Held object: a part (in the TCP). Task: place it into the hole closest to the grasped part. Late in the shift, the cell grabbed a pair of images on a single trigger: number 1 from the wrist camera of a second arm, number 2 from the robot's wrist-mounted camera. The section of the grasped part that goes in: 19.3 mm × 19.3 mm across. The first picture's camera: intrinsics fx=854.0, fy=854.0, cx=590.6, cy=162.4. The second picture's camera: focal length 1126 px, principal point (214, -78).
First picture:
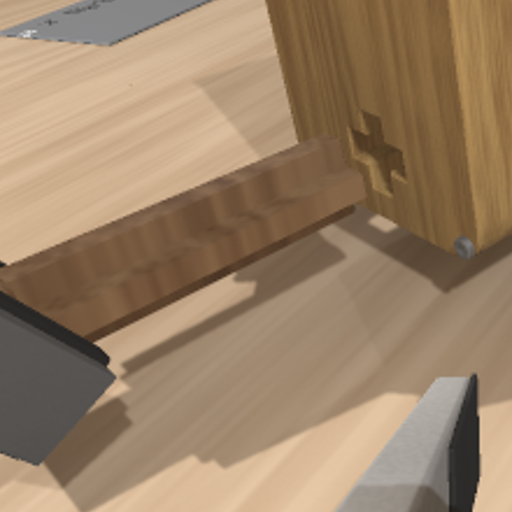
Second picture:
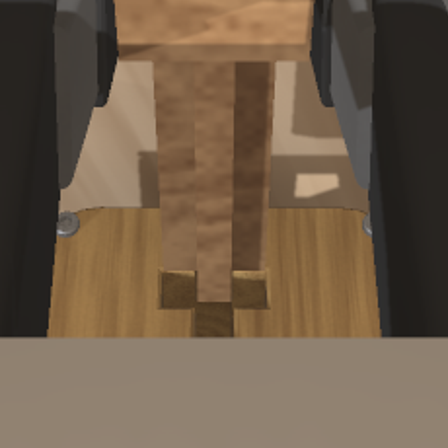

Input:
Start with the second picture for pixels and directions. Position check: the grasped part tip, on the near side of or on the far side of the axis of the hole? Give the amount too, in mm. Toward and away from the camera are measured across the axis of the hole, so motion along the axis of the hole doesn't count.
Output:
0.6 mm to the far side
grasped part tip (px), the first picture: (341, 172)
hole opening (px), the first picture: (376, 154)
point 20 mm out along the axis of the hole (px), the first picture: (303, 187)
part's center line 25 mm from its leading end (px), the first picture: (243, 217)
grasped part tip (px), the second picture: (214, 257)
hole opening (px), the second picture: (213, 288)
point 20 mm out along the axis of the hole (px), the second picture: (214, 230)
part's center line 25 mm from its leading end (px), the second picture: (214, 178)
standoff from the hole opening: 10.0 mm
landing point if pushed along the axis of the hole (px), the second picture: (214, 285)
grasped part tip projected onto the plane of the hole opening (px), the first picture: (376, 156)
